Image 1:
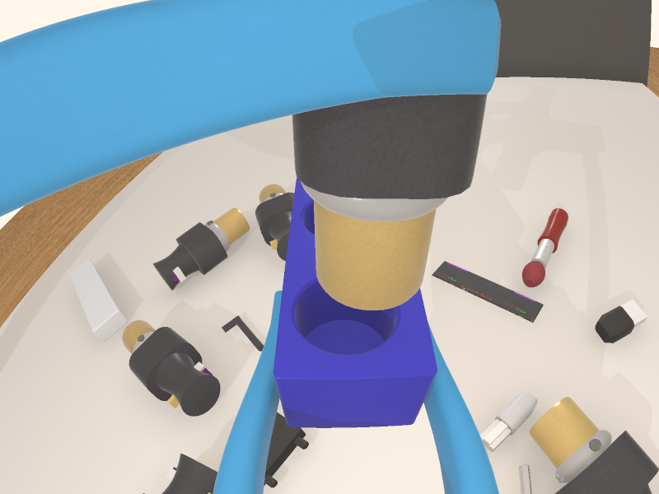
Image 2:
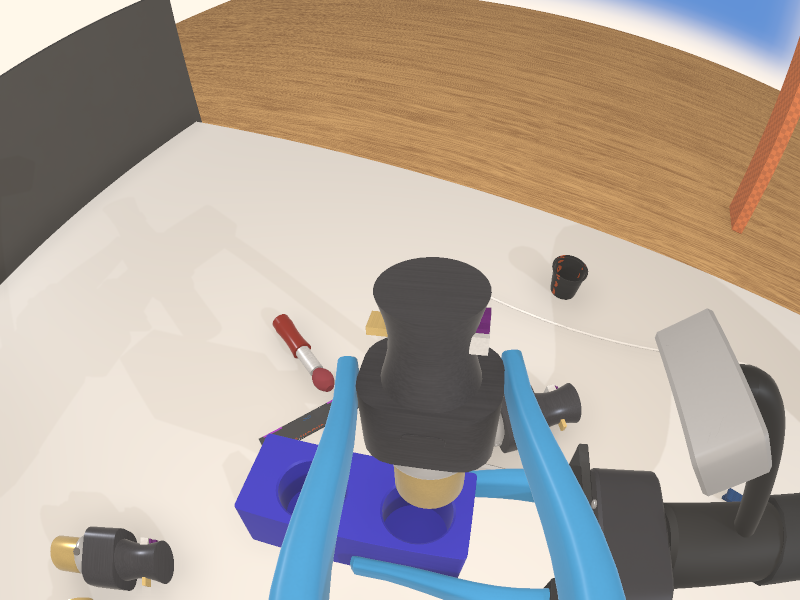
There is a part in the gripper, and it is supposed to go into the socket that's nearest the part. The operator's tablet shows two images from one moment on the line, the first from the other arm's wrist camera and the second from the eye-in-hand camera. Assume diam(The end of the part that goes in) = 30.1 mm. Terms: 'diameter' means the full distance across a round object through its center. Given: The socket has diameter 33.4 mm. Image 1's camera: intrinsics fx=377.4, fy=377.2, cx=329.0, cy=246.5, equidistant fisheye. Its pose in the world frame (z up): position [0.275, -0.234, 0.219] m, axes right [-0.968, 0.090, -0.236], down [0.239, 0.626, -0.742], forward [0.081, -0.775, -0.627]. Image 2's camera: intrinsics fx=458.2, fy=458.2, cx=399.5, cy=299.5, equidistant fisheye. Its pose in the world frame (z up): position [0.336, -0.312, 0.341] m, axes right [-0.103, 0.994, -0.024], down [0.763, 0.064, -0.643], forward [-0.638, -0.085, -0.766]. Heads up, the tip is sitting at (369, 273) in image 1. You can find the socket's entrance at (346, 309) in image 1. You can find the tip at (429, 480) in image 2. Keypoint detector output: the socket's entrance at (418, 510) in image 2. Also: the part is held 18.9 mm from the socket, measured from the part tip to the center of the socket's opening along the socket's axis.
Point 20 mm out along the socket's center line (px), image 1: (347, 264)
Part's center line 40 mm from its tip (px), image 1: (378, 137)
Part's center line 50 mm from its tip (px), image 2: (430, 408)
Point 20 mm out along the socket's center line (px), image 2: (421, 490)
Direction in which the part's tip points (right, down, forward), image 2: [0.04, 0.81, 0.59]
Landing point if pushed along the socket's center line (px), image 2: (426, 500)
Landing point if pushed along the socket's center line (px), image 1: (365, 315)
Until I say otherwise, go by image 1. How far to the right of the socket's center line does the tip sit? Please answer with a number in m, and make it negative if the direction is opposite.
+0.0063
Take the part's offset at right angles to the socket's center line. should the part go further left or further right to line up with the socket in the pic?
further left
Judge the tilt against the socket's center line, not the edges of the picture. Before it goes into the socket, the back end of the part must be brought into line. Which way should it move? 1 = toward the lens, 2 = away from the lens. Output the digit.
1
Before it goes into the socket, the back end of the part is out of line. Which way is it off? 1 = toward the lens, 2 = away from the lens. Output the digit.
2
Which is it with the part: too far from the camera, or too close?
Too close to the camera, 2.1 mm.
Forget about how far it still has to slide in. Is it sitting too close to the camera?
Yes
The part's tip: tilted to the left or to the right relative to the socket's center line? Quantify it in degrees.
0 degrees
